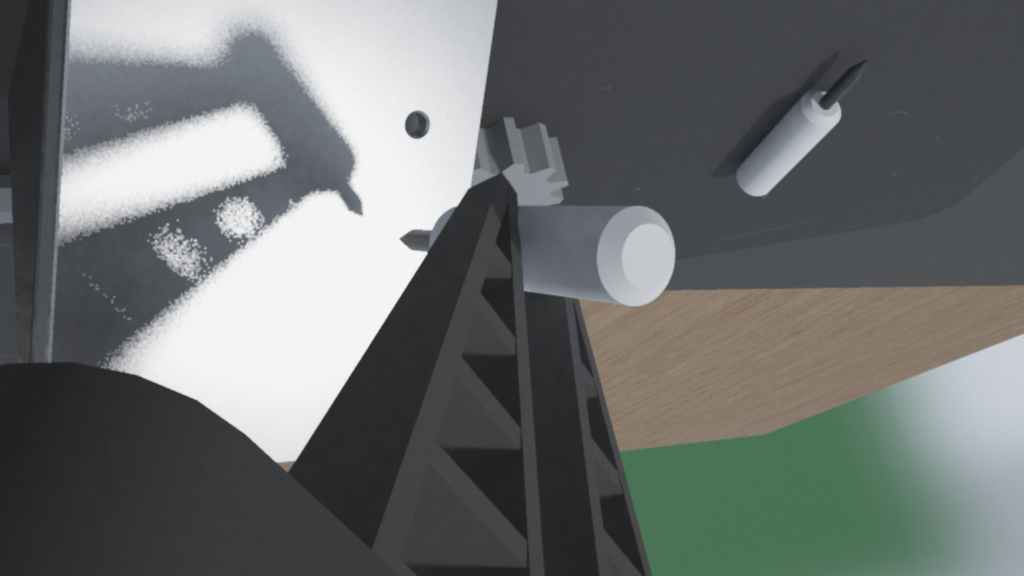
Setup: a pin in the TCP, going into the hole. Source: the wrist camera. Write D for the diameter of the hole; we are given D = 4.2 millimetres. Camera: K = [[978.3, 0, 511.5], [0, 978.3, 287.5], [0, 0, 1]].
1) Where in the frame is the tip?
[400, 238]
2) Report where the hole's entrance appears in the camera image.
[417, 124]
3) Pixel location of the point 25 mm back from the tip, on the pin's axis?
[473, 244]
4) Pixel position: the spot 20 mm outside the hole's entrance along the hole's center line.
[473, 139]
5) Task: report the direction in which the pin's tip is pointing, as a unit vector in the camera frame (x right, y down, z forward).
[-0.53, -0.07, 0.84]
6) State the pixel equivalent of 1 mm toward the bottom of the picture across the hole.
5.7
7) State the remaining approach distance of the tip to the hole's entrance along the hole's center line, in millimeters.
9.2 mm
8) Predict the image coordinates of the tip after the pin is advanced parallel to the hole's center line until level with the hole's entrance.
[377, 227]
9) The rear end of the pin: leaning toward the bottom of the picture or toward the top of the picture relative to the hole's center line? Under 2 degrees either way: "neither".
Up
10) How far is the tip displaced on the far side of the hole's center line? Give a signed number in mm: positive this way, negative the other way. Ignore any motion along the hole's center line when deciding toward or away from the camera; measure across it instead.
-0.5
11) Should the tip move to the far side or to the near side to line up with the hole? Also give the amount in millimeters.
0.5 mm to the far side
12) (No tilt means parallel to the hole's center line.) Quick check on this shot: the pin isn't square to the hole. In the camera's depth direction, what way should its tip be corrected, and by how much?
Toward the camera, 4°
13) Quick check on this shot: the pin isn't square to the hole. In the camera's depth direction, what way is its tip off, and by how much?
Away from the camera, 4°
